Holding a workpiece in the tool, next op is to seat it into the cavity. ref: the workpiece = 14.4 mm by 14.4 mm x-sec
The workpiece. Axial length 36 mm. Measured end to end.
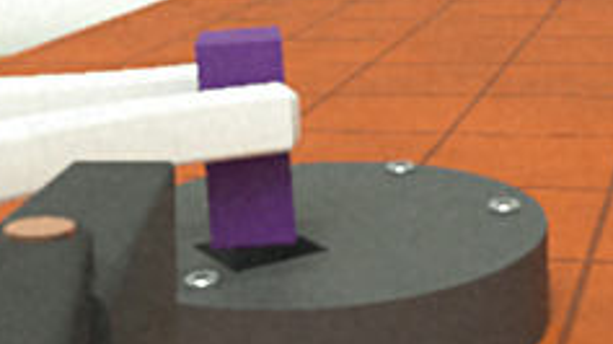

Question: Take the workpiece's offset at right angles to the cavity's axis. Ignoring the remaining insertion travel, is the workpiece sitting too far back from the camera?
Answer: No.
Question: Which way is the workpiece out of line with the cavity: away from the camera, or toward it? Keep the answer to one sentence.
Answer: It is out of line toward the camera.
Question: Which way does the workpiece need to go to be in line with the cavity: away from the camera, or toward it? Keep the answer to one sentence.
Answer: It needs to go away from the camera.
